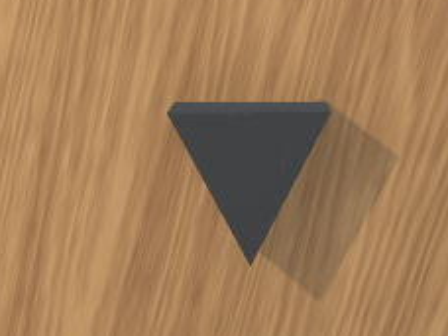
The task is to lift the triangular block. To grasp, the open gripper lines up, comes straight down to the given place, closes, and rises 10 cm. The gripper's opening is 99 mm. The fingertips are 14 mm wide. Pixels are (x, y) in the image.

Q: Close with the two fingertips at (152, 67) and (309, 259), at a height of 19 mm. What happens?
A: It's held firmly, and lifts cleanly.
